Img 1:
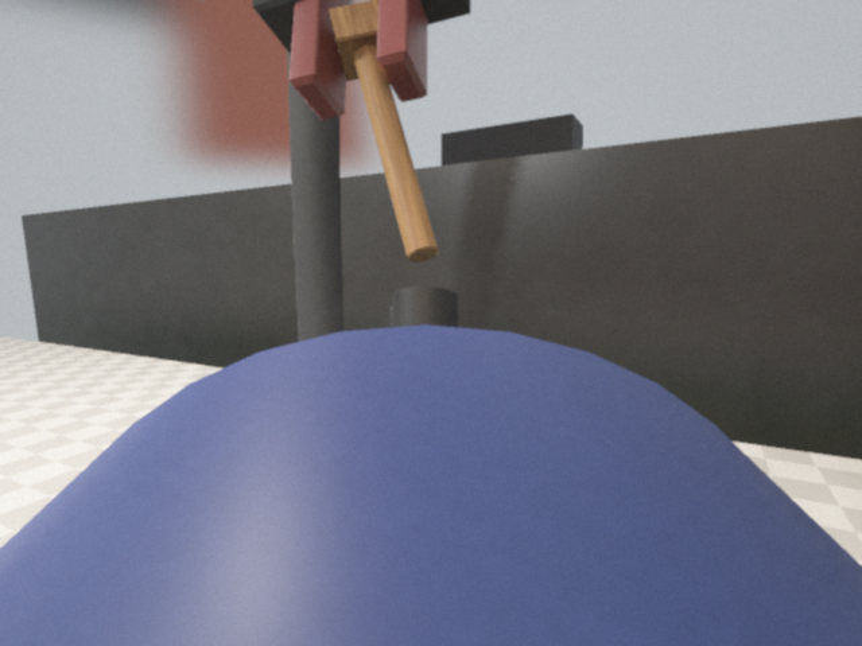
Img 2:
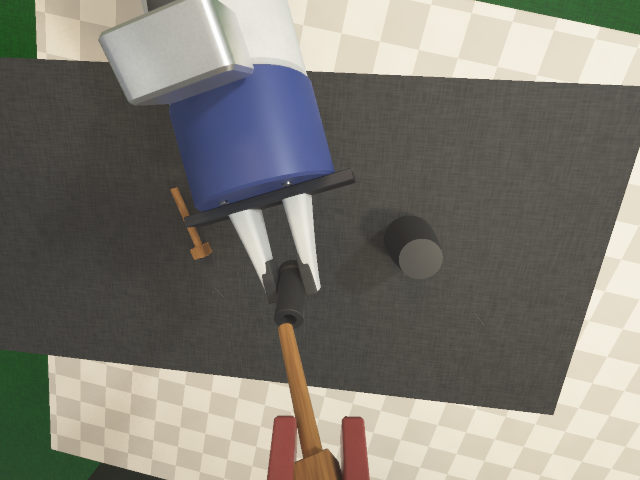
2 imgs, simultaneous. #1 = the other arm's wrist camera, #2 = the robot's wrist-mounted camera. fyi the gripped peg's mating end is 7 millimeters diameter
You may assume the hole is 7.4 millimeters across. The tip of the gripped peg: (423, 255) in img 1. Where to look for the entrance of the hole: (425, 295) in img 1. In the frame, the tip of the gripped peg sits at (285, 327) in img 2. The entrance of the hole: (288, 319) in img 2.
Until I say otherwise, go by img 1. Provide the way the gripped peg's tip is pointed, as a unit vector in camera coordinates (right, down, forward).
[0.25, 0.92, -0.28]
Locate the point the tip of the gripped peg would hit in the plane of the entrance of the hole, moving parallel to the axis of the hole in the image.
(423, 290)
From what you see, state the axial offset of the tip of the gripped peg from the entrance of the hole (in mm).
8.0 mm
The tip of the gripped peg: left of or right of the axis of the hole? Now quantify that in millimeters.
Left, 0.5 mm
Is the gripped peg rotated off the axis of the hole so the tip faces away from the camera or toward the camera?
Toward
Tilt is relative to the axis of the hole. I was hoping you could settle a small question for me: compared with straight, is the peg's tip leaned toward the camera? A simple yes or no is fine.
Yes
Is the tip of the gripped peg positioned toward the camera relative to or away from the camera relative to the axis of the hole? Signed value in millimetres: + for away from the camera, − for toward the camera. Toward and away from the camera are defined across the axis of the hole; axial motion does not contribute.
-3.9
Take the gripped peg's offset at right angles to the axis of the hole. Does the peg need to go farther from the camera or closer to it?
Farther from the camera, by 3.9 mm.
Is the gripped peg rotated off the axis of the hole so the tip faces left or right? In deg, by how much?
Right, 15°
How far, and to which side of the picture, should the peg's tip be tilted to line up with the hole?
15° to the left
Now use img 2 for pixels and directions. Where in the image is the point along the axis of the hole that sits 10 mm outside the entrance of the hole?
(286, 336)
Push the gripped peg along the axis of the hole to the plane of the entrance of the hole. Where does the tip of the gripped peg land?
(286, 314)
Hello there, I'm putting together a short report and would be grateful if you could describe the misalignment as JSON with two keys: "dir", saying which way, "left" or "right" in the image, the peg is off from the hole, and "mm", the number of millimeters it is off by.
{"dir": "left", "mm": 1.3}
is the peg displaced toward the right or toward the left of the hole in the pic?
toward the left
